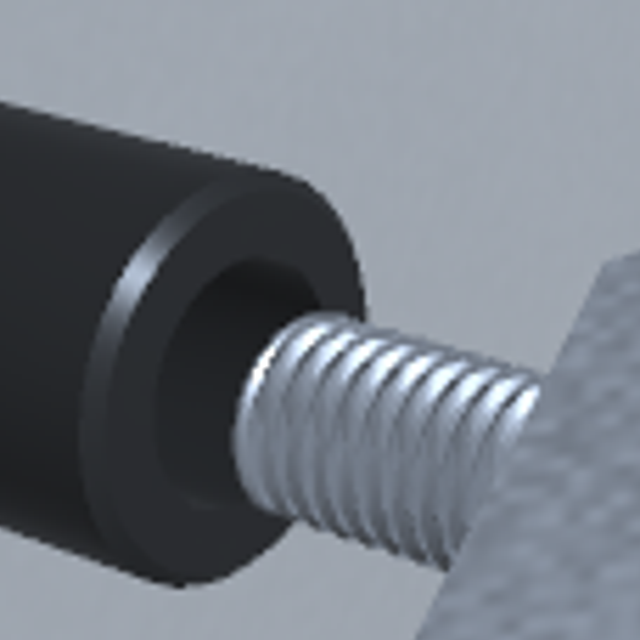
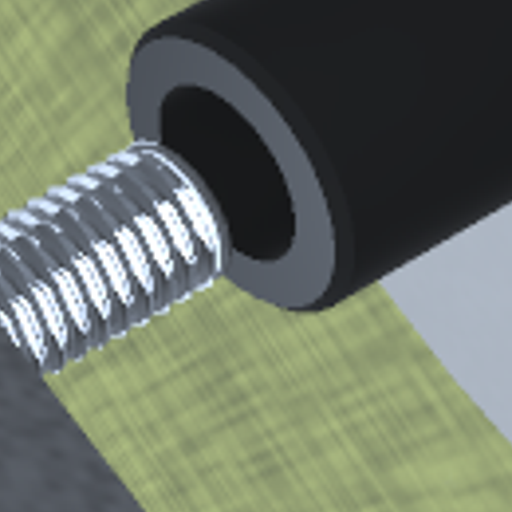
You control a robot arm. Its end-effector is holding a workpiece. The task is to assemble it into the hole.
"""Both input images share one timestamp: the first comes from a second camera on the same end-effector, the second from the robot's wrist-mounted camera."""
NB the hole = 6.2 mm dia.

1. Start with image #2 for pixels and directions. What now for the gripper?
It's lined up and straight, so slide it straight in.
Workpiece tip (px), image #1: (298, 412)
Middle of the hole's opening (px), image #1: (242, 382)
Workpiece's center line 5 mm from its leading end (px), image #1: (463, 463)
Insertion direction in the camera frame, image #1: [-0.82, -0.15, 0.55]
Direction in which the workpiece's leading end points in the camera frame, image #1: [-0.82, -0.15, 0.55]
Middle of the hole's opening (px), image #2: (224, 173)
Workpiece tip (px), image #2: (180, 208)
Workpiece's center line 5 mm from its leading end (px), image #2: (50, 281)
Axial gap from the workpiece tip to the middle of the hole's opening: 2.0 mm
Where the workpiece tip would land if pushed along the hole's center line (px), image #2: (231, 180)
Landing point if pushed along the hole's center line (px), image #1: (235, 393)
